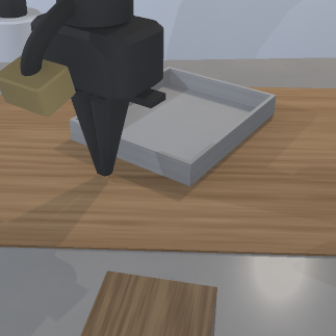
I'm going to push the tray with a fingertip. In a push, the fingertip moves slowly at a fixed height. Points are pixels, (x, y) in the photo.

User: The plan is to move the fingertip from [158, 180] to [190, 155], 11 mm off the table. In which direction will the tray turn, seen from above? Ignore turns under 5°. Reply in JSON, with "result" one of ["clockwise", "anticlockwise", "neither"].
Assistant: {"result": "anticlockwise"}
